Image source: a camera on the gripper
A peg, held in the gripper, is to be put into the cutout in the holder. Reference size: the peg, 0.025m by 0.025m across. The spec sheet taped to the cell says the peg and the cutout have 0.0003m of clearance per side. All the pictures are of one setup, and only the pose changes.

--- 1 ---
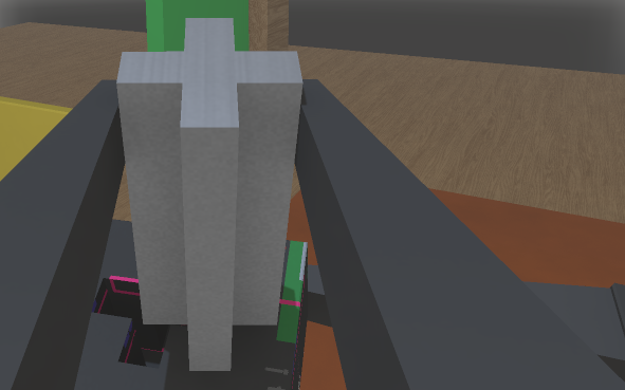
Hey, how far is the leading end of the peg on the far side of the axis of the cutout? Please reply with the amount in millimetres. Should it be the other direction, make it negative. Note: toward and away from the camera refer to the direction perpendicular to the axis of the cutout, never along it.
-6
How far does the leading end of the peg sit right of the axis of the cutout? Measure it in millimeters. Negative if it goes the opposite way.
10
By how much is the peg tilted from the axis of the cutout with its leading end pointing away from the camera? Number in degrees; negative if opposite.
0
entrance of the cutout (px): (156, 303)

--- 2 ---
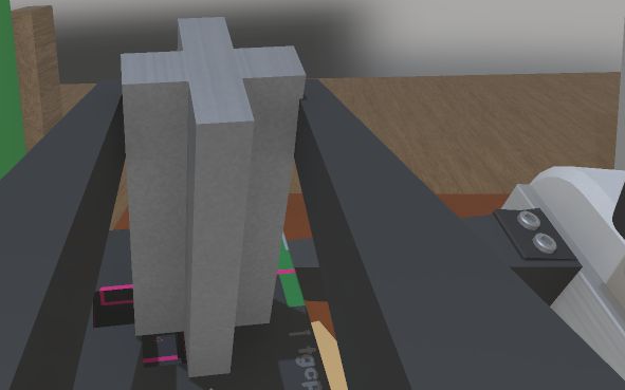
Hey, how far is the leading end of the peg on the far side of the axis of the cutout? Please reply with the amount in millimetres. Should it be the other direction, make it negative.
-3
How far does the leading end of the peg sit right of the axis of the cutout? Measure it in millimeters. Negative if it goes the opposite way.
8
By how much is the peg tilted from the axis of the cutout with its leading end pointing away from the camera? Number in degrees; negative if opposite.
0
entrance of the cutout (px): (160, 302)

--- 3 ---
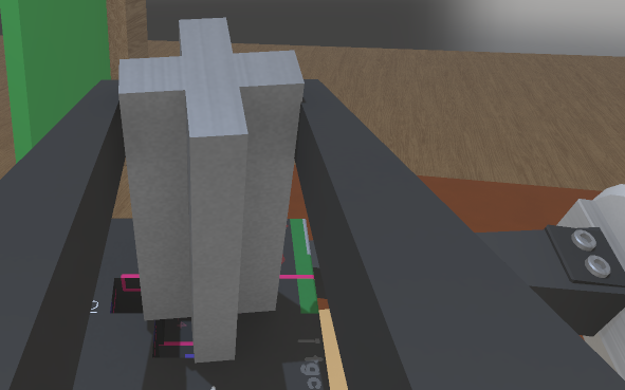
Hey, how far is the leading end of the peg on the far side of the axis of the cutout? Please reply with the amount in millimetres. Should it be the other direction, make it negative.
-3
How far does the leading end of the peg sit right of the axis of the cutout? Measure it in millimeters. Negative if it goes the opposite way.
6
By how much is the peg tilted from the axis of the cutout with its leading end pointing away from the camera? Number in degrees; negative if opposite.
1
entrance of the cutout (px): (176, 295)

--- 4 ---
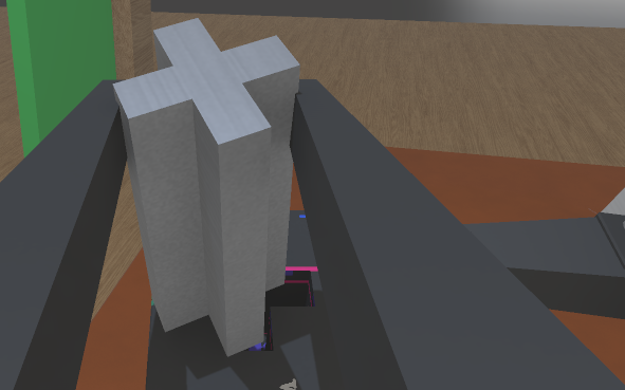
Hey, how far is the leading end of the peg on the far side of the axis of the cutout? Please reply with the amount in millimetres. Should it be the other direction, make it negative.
-3
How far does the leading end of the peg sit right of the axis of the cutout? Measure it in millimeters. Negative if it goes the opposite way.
-6
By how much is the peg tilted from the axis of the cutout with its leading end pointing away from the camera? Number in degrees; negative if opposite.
0
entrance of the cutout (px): (249, 287)

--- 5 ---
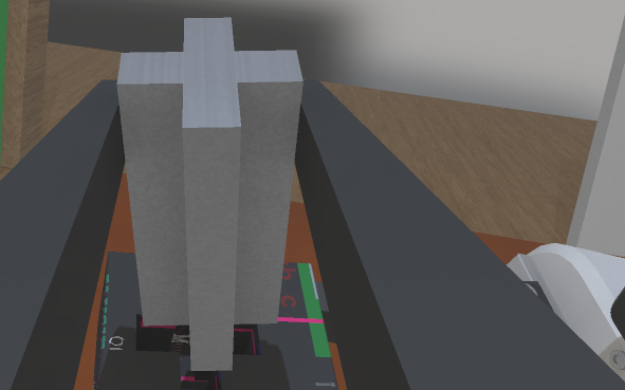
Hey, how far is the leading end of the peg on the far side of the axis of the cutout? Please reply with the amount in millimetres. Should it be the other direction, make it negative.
-2
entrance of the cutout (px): (198, 334)

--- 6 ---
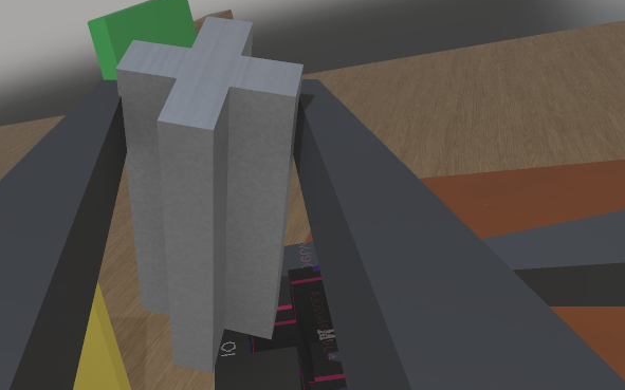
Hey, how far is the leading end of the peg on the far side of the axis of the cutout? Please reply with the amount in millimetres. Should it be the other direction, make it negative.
8
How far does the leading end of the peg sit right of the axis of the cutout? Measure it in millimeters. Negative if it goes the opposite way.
-18
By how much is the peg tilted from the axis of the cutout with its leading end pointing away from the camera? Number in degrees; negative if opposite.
5
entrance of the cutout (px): (315, 323)

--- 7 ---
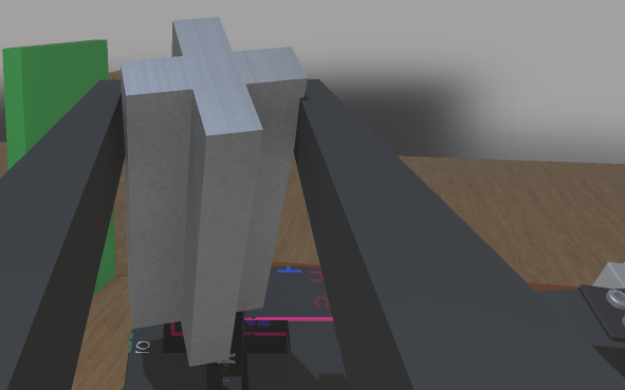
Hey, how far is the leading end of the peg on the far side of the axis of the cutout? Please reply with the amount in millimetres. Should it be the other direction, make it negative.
-1
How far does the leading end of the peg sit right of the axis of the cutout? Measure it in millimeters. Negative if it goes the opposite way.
-6
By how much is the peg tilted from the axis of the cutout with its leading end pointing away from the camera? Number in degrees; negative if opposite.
9
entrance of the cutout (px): (226, 336)

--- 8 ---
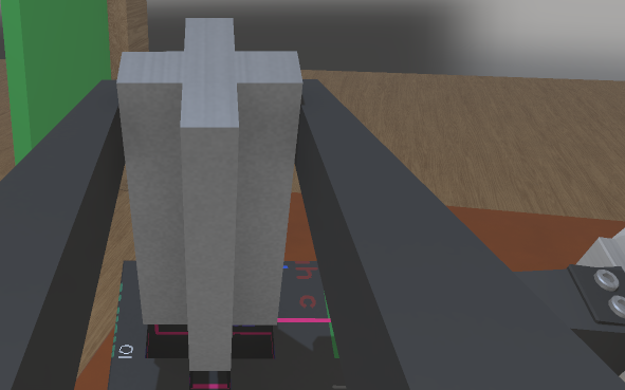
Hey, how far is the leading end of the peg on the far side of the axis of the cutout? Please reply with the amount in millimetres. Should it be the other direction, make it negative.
0
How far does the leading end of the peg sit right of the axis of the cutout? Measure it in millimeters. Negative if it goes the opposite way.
0
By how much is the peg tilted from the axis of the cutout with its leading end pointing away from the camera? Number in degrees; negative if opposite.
0
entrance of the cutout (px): (210, 339)
